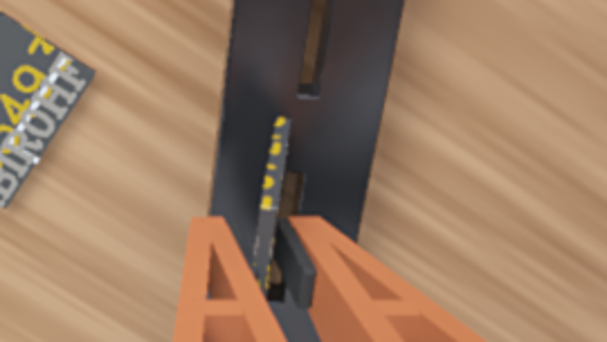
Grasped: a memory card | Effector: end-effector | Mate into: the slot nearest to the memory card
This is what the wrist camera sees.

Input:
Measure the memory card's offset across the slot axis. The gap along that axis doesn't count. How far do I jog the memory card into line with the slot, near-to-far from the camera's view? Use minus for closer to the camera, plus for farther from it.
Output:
+10.9 mm
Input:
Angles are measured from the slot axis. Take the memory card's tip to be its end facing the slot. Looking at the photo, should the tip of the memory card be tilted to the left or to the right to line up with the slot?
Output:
To the left.
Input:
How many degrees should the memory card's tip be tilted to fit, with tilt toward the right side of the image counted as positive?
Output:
-9°
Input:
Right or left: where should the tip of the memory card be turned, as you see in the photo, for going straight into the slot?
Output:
left
